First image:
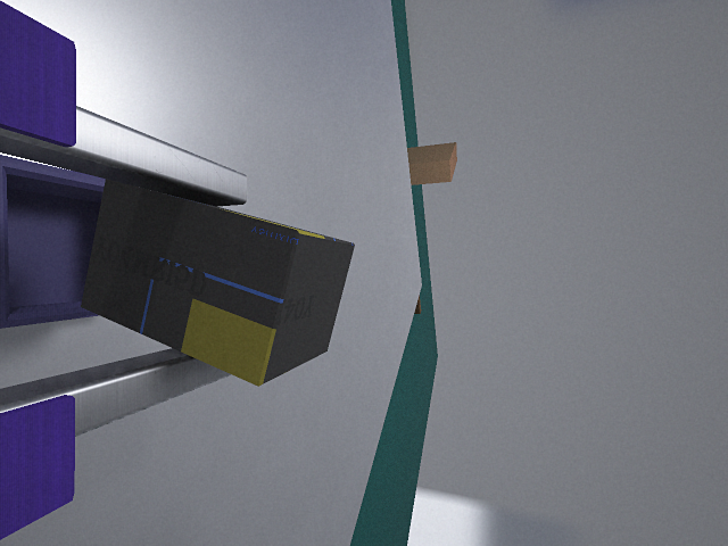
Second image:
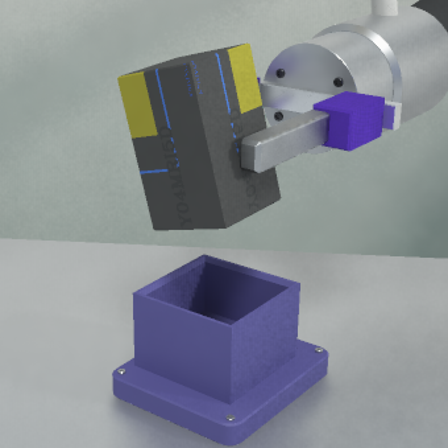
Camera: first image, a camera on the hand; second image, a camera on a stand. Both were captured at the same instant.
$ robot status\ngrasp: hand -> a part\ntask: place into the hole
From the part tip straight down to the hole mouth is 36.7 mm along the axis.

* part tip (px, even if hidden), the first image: x=150, y=247
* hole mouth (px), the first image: x=87, y=247
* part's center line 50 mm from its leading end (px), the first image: x=258, y=284
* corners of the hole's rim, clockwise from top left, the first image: x=9, y=173, x=141, y=198, x=143, y=300, x=13, y=314
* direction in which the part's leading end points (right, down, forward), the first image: [-0.91, -0.27, 0.31]
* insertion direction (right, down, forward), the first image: [-0.94, 0.00, 0.33]
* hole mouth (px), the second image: x=216, y=288
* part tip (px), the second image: x=217, y=215
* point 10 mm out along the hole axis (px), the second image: x=217, y=269
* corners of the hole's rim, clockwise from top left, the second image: x=143, y=292, x=205, y=258, x=289, y=283, x=229, y=322
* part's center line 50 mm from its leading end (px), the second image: x=193, y=109
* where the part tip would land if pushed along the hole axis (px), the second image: x=216, y=286
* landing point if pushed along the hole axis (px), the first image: x=85, y=249
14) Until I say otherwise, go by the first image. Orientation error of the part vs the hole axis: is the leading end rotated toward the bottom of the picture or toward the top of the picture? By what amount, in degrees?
up, 15°
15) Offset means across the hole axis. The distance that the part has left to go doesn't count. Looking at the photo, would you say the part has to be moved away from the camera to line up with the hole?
Yes
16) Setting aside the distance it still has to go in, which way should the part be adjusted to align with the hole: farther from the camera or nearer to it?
Farther
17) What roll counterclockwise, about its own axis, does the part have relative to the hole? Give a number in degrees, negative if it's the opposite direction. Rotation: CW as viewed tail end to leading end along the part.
-1
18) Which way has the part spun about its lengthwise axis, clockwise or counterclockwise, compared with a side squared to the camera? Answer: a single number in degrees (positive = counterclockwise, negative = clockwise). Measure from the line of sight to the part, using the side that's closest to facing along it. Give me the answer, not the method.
13
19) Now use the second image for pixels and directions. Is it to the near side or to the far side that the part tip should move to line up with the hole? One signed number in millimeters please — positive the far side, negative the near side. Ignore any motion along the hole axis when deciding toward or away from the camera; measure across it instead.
-1.3
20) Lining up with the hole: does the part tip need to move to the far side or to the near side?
near side
